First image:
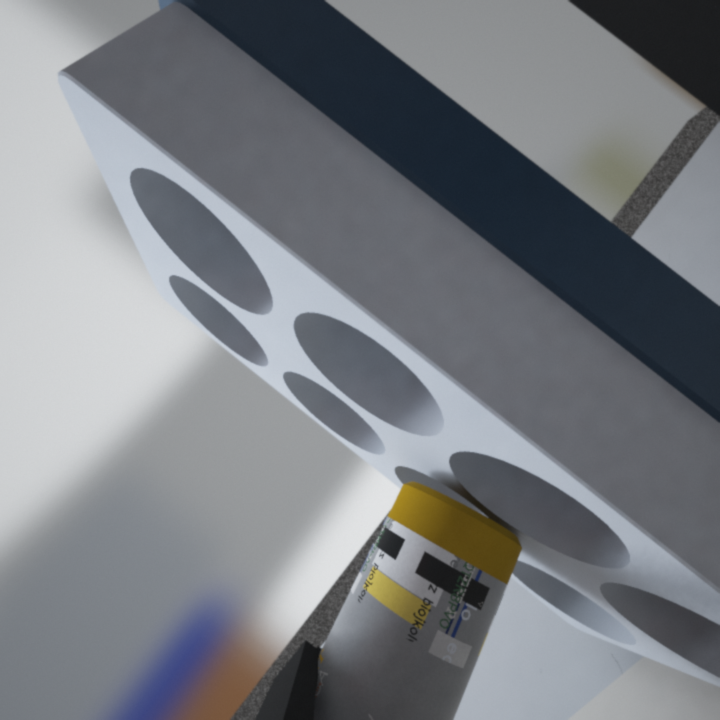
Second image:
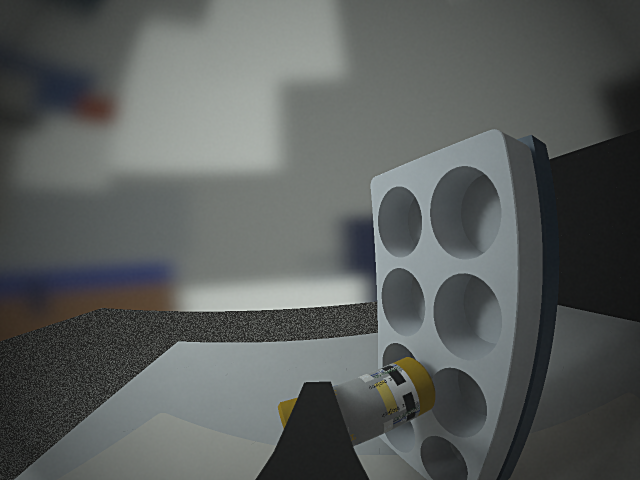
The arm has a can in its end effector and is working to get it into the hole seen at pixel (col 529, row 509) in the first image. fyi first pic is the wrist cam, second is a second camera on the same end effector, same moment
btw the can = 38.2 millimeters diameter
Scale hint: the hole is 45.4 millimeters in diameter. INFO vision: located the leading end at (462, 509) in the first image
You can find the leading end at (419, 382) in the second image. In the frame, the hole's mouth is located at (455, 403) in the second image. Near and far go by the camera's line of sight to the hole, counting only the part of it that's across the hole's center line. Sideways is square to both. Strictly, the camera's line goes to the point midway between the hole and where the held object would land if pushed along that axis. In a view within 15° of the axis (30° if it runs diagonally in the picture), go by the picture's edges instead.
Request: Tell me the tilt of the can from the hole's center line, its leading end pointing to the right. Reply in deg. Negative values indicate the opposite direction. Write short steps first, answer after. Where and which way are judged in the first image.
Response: Leading end at (462, 509)
50 mm back along its center line: (386, 678)
If it were straight, that would be at (366, 670)
The difference has a component of 20.6 px to the right
At about 4.07 px/mm, that's 20.6 / 4.07 = 5.1 mm
Its tail end leans asin(5.1 / 50) = 6° that way, so its leading end points to the left
=> -6
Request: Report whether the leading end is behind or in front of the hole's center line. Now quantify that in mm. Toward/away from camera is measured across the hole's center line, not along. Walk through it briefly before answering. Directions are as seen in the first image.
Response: The first image: leading end at (462, 509), hole at (529, 509)
The second image: leading end at (419, 382), hole at (455, 403)
Let g be the gap along the axis, d the offset away from the first image's camera, and s the offset to the right in the first image
s ≈ -14.7 mm
In the first image it looks 10.3 mm out along the axis: 0.95 g + 0.3 d + 0.02 s = 10.3
In the second image it looks -24.0 mm across the axis (down is positive): -0.44 d + 0.9 s = -24.0
Solving: g = 3.4 mm, d = 24.5 mm
=> 24.5 mm behind
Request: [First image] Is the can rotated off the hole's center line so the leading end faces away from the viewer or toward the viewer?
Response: Toward
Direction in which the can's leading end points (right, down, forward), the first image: [0.47, -0.84, 0.26]
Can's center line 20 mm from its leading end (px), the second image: (391, 396)
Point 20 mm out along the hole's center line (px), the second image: (429, 418)
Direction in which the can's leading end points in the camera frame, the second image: [0.94, -0.21, 0.26]
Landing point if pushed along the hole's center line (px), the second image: (423, 381)
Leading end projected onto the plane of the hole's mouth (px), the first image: (468, 499)
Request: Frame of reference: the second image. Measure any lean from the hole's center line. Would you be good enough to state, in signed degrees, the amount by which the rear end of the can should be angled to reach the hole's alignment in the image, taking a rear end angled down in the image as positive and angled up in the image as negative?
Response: -2°
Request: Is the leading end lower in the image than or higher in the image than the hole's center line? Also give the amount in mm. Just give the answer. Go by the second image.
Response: 22.5 mm higher
